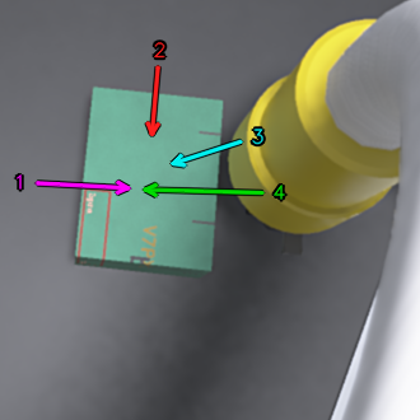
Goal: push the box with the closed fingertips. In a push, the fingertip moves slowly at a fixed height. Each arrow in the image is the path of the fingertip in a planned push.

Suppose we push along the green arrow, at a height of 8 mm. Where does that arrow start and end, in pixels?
From (262, 192) to (145, 189)

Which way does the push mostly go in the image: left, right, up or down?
left

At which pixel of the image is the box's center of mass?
(147, 184)

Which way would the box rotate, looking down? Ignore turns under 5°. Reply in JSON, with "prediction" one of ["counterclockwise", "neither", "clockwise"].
{"prediction": "neither"}
